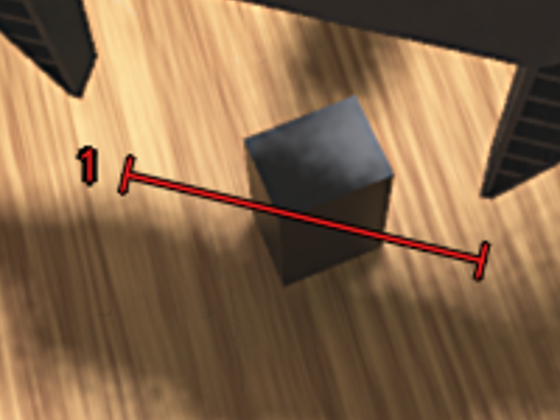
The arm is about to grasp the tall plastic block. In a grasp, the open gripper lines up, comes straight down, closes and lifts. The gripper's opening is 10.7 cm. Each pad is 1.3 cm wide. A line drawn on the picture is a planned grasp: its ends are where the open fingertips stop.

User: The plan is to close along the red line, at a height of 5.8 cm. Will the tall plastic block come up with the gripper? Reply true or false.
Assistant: false
